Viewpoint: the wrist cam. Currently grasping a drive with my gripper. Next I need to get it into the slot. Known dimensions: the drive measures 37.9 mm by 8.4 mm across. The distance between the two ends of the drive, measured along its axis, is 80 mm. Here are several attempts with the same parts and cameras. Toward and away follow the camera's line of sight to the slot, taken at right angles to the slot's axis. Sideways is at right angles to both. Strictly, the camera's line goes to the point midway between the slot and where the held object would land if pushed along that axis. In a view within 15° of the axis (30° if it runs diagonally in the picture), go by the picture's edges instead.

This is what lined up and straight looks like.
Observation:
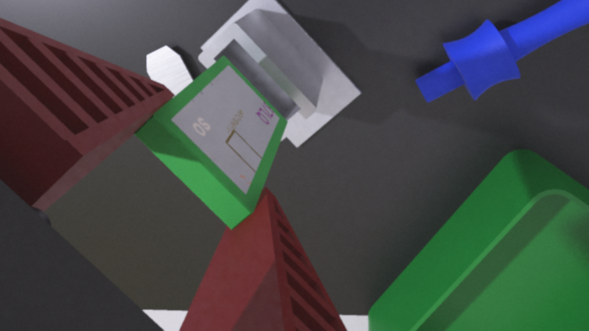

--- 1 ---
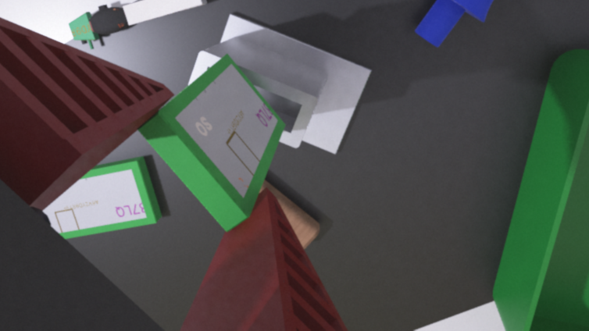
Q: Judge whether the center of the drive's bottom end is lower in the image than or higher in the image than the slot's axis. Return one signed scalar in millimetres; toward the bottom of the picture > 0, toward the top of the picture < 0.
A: -3.0
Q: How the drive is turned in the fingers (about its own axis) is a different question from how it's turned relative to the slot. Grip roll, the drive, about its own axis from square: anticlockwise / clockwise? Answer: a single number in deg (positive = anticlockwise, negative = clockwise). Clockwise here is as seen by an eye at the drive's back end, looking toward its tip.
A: -5
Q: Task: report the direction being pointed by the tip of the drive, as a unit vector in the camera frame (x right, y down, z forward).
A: [0.10, -0.28, 0.95]

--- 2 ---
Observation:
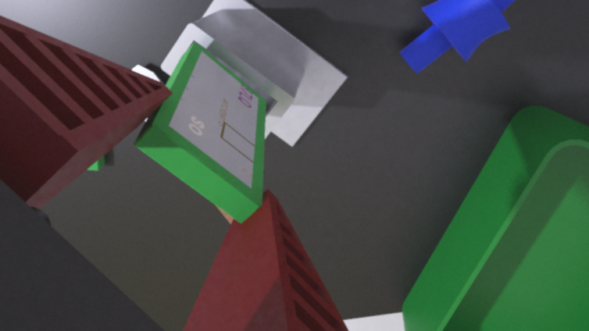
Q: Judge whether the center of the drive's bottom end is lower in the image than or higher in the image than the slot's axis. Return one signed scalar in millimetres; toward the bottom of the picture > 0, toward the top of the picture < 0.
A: -3.2
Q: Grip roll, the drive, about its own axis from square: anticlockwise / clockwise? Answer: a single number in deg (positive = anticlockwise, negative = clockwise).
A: 4
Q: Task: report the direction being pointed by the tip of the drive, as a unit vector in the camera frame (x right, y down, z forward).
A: [-0.04, -0.38, 0.93]

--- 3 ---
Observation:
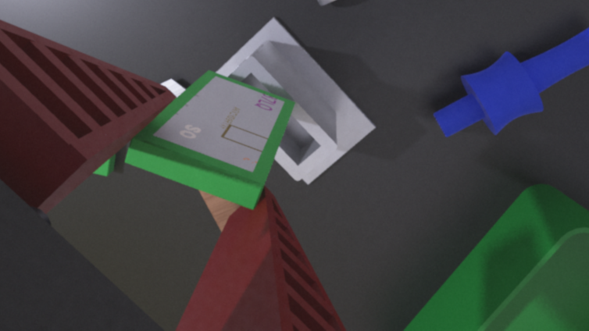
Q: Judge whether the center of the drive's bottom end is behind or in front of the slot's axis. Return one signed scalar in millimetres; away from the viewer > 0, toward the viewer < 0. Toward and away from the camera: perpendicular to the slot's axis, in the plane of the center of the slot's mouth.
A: -5.3
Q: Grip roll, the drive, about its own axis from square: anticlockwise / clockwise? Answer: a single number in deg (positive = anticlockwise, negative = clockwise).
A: 27
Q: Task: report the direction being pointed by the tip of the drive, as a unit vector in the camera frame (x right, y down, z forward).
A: [0.10, -0.28, 0.95]

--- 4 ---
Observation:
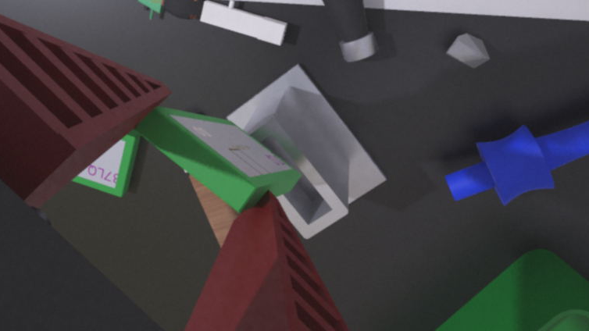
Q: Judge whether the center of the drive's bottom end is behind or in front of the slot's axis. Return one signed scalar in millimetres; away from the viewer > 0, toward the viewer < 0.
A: -9.0
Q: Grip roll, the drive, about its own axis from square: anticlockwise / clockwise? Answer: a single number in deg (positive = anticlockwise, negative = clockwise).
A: 11
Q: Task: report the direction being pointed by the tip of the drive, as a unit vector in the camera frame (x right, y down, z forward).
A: [0.16, 0.09, 0.98]

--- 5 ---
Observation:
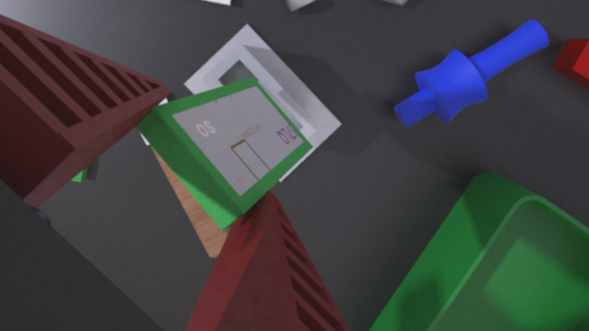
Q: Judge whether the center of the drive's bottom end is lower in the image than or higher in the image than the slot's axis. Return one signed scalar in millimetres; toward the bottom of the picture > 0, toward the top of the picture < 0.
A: 3.4
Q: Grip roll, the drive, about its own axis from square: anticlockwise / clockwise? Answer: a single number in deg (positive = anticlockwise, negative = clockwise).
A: 1
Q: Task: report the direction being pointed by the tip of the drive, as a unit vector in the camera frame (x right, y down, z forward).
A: [0.26, -0.15, 0.95]

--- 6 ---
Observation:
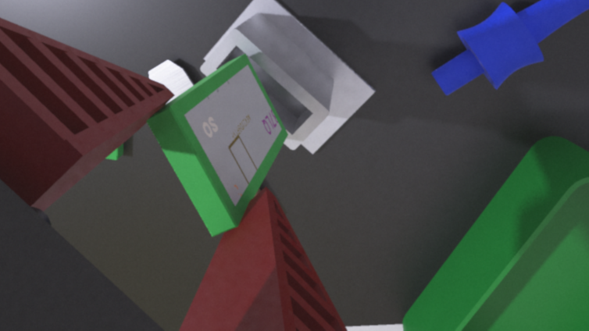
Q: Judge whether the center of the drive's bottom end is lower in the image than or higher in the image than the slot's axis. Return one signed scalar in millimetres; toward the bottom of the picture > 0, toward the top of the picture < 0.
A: 1.6
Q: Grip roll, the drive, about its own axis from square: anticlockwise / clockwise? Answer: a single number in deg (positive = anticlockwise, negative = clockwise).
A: -16
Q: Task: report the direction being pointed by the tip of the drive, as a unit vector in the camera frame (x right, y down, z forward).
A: [0.16, -0.26, 0.95]

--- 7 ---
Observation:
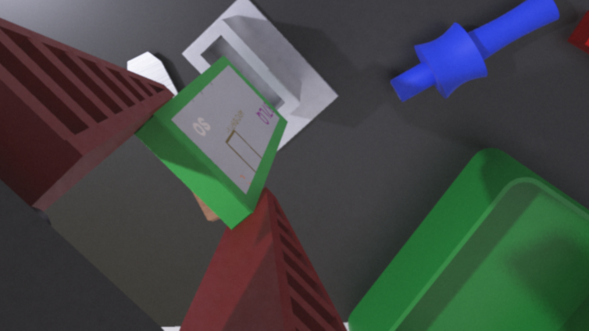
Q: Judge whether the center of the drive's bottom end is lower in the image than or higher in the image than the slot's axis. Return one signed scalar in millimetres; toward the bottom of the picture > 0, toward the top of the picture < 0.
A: 2.4
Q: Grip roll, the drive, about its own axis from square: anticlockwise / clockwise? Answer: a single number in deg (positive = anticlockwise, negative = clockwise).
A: 0
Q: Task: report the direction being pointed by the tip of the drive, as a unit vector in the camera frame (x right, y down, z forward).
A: [0.10, -0.28, 0.95]
